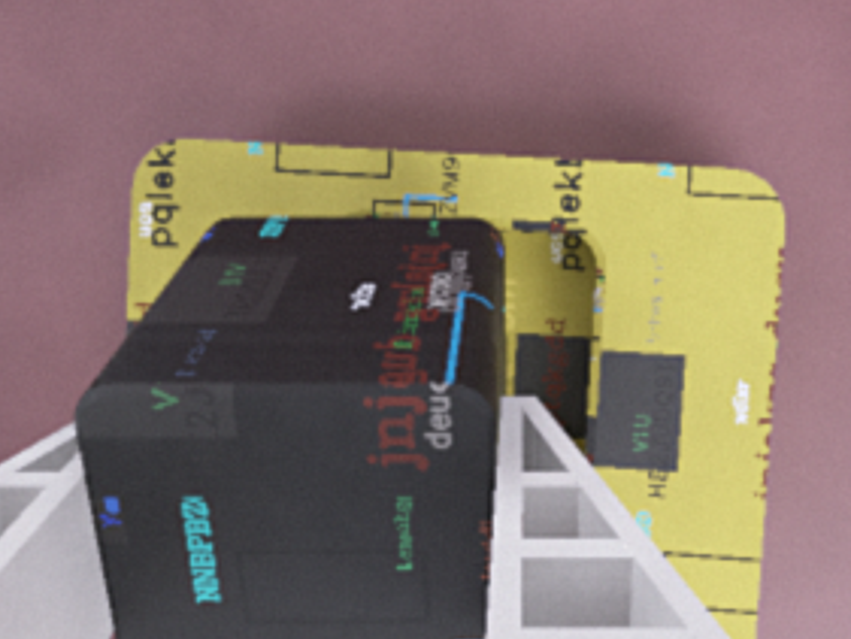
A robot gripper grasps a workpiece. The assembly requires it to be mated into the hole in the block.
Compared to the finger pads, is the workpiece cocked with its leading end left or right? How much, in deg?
0°
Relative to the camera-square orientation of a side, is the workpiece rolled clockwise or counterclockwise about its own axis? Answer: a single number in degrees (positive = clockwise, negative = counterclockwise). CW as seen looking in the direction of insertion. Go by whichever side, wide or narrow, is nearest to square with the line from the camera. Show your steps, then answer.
Across its leading end, its midline runs from (224, 351) to (500, 351)
Square to the camera, that would run from (226, 311) to (494, 389)
So it's rolled about 19° counterclockwise
Answer: -19
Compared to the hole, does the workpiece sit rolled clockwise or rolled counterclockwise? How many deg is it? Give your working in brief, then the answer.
Across its leading end, its midline runs from (224, 351) to (500, 351)
Matched to the hole, that would run from (223, 345) to (500, 357)
So it's rolled about 3° counterclockwise
Answer: Counterclockwise, 3°
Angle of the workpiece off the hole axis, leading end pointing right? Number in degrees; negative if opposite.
-3
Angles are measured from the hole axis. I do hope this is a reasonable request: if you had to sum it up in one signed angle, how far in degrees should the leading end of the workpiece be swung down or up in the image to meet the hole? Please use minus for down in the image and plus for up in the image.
-22°
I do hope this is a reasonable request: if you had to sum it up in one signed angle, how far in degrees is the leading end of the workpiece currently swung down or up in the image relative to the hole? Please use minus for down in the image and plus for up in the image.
+22°
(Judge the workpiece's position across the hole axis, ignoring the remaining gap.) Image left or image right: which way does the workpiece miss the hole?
Image left
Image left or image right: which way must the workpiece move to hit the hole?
Image right
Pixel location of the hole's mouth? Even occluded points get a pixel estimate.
(456, 360)
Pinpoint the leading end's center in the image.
(362, 351)
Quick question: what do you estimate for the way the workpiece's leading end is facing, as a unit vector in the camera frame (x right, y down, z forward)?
[0.00, -0.42, 0.91]
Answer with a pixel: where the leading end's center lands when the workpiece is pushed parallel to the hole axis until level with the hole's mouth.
(389, 341)
